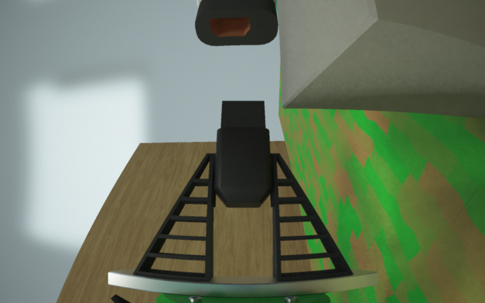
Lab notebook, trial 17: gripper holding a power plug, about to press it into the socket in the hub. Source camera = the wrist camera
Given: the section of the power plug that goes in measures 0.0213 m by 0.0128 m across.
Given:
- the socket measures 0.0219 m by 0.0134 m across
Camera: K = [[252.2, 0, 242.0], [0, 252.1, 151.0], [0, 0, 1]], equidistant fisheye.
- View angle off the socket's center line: 37 deg
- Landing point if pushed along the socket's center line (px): [243, 55]
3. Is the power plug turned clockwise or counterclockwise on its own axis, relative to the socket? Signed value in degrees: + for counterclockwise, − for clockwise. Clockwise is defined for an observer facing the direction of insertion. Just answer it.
-2
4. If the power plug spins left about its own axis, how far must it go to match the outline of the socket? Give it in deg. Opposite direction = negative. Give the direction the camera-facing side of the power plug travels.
2
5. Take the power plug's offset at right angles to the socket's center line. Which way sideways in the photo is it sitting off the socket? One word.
right
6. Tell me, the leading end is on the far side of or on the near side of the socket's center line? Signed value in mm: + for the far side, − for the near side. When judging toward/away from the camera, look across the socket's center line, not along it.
22
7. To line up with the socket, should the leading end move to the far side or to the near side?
Near side
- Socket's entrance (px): [230, 27]
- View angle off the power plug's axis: 55 deg
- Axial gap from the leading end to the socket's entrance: 40 mm
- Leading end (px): [243, 107]
